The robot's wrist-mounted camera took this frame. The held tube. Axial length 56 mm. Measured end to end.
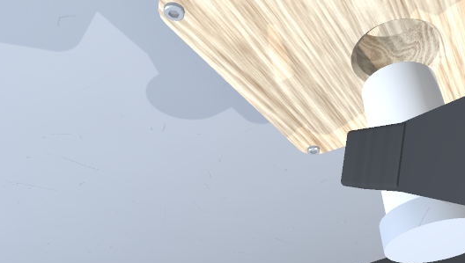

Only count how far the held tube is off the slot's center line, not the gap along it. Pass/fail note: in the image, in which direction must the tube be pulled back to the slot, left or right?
Right
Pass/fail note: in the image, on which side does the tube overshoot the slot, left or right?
Left
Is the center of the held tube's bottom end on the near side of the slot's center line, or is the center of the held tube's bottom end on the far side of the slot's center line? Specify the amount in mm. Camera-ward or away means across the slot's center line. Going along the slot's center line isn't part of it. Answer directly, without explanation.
Far side, 0.6 mm
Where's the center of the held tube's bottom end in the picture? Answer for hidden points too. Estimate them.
x=398, y=86
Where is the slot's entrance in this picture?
x=398, y=56
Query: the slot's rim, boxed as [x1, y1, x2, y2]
[356, 23, 440, 84]
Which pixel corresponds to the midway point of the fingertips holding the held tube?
x=405, y=168
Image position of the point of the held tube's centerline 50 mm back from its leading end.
x=434, y=222
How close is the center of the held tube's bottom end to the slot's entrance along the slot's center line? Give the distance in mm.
12.4 mm
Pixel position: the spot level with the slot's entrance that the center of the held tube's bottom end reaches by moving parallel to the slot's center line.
x=392, y=59
